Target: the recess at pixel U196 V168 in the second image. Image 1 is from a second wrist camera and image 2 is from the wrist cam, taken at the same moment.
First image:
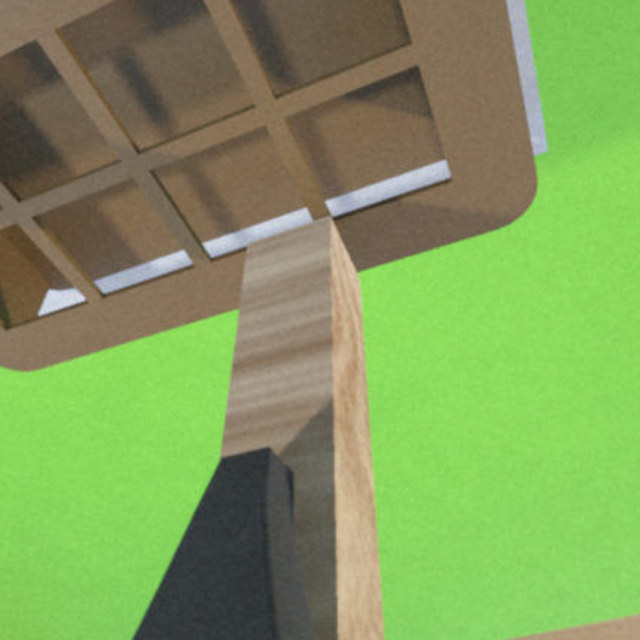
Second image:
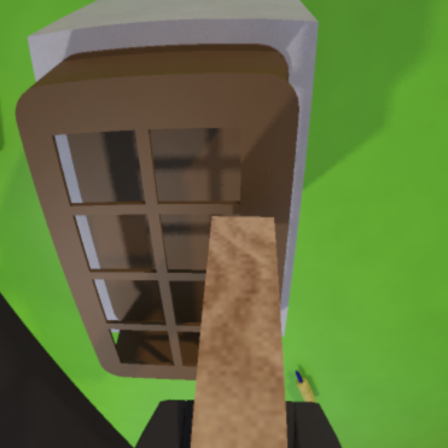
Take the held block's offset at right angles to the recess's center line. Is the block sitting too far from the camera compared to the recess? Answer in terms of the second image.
Yes

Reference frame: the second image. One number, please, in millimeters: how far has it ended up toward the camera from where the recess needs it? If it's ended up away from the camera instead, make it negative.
-17.4 mm

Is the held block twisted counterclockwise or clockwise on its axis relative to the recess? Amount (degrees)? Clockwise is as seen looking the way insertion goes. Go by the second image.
0°

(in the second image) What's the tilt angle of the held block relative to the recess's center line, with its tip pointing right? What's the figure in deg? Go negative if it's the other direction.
0
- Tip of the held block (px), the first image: (305, 261)
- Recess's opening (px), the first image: (371, 151)
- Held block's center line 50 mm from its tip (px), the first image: (299, 487)
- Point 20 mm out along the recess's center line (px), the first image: (379, 213)
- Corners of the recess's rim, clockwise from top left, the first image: (283, 117), (418, 64), (452, 181), (332, 221)
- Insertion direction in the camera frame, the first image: [0.01, -0.71, 0.71]
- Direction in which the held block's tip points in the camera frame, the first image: [0.03, -0.71, 0.71]
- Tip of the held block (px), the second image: (242, 240)
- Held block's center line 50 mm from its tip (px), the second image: (240, 394)
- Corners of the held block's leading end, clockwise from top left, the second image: (212, 216), (273, 217), (270, 262), (214, 261)
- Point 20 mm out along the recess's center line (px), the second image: (188, 209)
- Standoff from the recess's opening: 8.8 mm
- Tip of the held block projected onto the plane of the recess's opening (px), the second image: (242, 221)
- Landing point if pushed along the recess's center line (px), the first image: (305, 234)

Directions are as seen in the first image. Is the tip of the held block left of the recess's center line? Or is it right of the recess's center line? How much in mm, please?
Left, 13.9 mm

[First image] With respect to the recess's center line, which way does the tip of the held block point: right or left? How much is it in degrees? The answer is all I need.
Right, 1°
